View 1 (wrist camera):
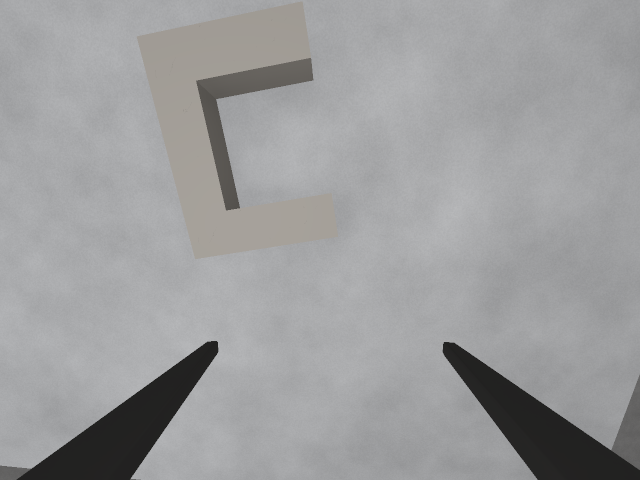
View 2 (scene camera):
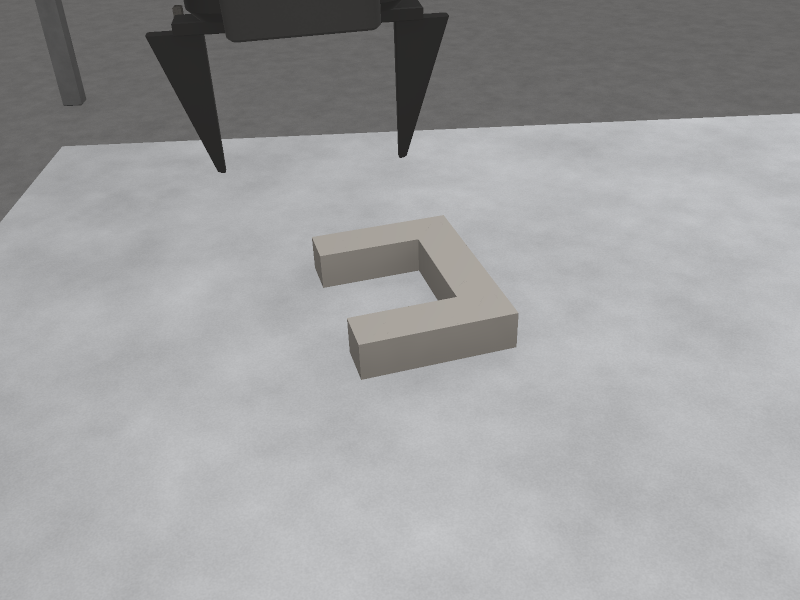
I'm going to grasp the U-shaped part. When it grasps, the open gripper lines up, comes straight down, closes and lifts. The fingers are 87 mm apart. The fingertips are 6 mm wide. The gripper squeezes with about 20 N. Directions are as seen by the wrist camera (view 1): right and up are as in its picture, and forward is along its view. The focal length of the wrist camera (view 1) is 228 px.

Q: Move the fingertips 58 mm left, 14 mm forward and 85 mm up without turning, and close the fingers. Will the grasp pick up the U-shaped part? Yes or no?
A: Yes

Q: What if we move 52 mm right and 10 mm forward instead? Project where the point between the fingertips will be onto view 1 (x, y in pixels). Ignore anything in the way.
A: [448, 335]

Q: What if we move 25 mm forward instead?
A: [327, 323]

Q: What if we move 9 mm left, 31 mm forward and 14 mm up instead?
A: [310, 292]

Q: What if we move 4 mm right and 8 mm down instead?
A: [339, 368]
